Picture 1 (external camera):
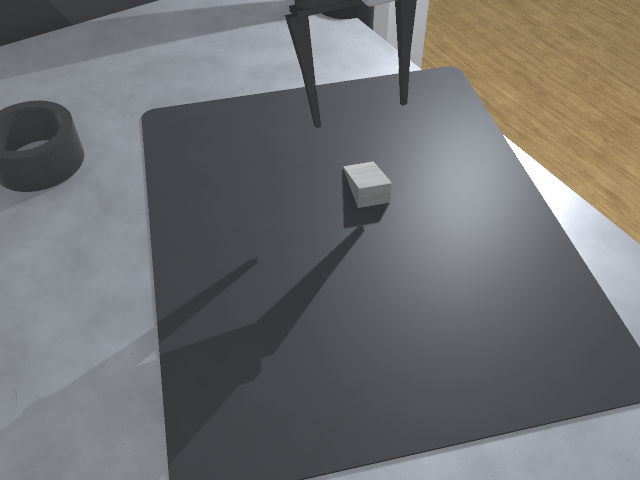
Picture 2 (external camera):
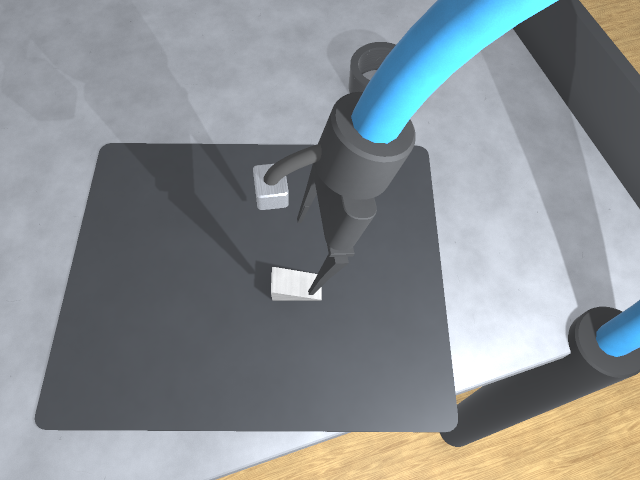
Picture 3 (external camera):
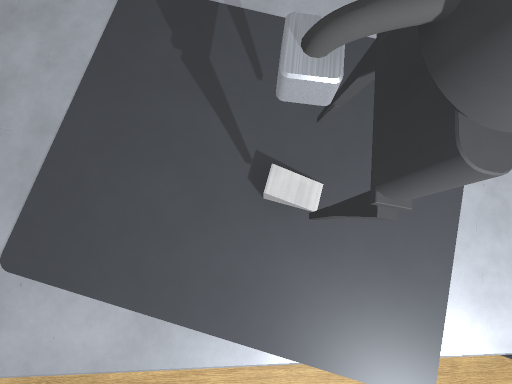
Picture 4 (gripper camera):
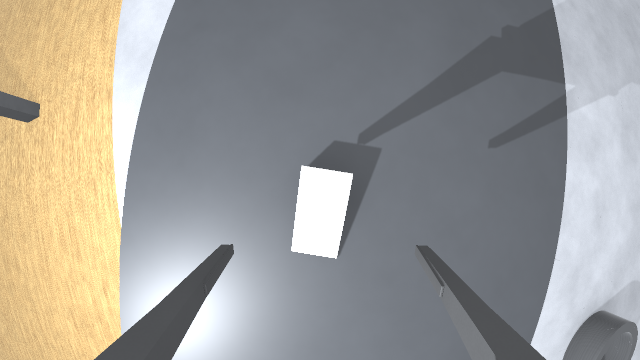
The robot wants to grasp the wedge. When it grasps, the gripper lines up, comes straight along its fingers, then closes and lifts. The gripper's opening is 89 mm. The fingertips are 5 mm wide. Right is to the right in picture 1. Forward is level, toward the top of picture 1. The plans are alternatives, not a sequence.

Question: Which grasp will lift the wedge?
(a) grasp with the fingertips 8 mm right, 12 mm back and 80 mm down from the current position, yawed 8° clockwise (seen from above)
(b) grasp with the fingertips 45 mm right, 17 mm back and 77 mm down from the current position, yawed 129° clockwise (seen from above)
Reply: (a)
